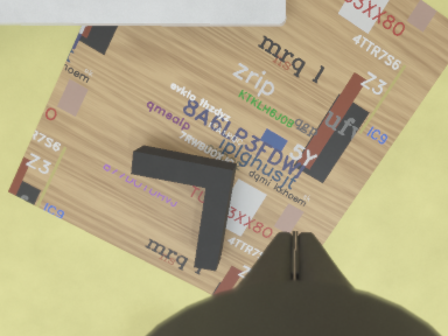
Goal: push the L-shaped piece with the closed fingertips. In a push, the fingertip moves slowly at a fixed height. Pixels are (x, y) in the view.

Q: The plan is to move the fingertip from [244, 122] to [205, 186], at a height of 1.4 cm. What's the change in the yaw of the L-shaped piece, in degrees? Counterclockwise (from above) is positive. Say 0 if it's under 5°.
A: 0
